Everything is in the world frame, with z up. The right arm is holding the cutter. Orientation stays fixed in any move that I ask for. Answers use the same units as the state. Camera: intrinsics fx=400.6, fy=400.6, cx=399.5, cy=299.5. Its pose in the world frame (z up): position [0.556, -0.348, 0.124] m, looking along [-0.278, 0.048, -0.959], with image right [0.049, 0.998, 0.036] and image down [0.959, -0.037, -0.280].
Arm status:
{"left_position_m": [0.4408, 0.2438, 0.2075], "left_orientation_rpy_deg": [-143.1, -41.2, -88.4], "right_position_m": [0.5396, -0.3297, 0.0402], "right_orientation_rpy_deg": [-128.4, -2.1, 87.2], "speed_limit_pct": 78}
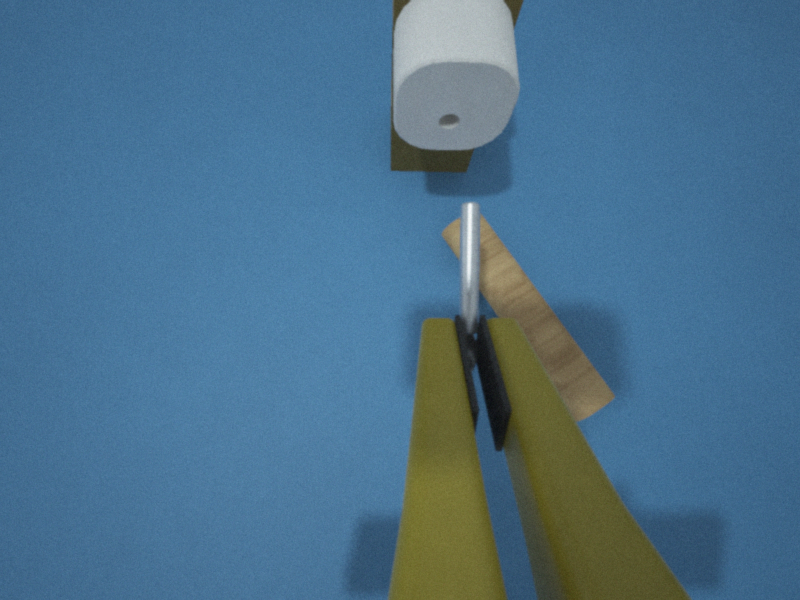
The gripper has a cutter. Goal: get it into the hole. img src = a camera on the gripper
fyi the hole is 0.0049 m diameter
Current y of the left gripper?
0.2438
